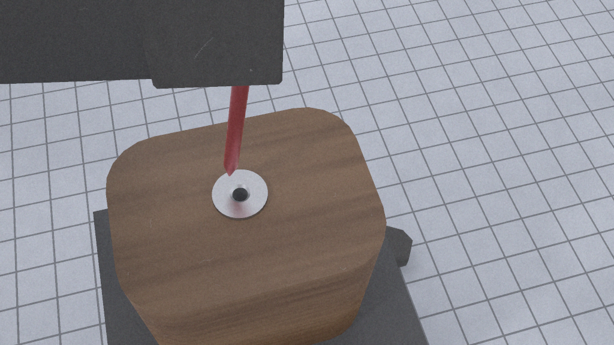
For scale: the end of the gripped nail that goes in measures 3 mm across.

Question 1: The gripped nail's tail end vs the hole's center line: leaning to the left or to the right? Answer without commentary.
right
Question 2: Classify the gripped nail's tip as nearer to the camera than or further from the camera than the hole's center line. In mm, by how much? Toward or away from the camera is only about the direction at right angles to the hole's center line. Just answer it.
2.2 mm further
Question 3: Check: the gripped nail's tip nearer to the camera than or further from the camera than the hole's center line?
further
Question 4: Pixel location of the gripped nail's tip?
(229, 175)
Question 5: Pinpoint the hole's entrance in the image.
(239, 193)
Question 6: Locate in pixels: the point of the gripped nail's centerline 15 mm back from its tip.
(234, 135)
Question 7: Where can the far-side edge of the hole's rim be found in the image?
(239, 186)
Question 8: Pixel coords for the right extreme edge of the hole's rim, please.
(247, 192)
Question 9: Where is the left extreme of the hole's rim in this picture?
(232, 194)
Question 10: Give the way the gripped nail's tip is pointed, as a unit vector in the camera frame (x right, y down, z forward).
[-0.17, 0.51, 0.84]
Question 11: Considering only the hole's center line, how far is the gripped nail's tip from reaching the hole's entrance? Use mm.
4.1 mm
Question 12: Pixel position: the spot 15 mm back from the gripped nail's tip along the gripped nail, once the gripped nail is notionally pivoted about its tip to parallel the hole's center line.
(223, 135)
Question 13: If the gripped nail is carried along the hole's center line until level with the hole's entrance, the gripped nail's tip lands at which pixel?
(230, 185)
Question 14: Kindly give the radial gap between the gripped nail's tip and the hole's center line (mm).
2.8
